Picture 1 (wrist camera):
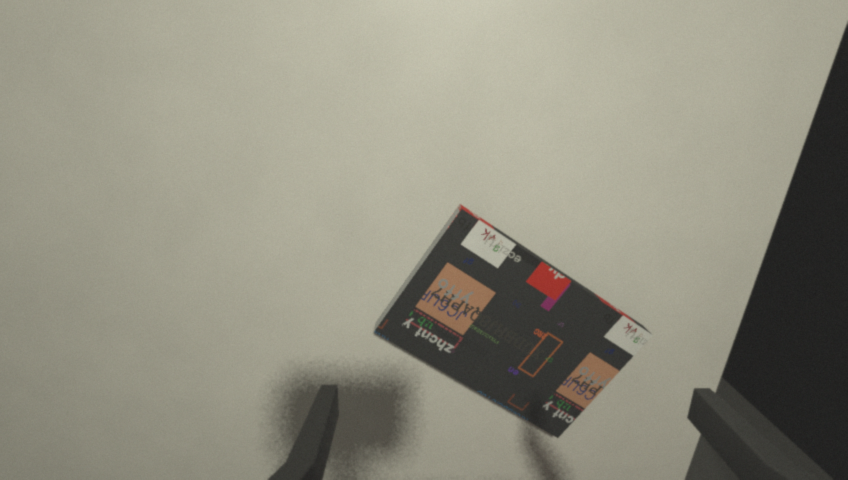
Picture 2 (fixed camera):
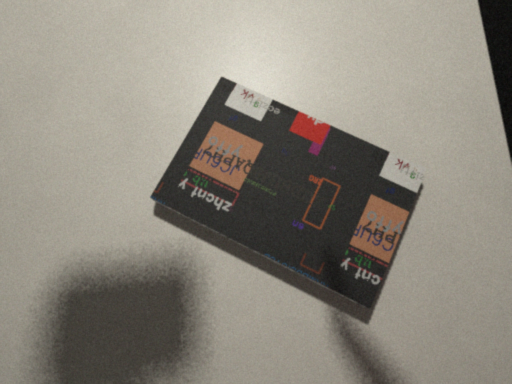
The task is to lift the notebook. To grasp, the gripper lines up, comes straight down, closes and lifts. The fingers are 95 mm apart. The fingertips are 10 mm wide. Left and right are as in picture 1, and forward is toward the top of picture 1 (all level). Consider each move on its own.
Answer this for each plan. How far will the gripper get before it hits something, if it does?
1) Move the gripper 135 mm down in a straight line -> All the way
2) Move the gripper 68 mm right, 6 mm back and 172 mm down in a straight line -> About 158 mm
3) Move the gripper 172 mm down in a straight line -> About 160 mm
